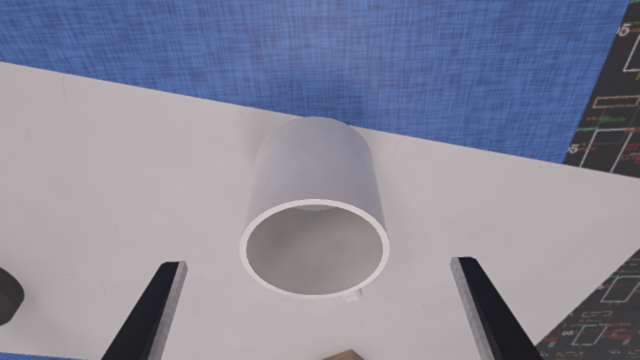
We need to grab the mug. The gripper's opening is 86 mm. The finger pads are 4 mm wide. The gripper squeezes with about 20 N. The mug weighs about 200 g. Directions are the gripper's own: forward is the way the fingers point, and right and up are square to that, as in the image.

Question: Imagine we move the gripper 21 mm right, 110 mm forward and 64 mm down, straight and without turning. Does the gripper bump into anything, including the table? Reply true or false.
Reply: true

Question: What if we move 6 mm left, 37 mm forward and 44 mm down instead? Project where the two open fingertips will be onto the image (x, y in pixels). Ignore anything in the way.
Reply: [214, 262] and [399, 259]

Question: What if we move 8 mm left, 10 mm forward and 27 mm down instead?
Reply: [188, 288] and [409, 285]

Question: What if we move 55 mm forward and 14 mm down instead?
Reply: [223, 189] and [412, 186]

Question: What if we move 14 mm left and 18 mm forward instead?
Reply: [158, 226] and [397, 222]
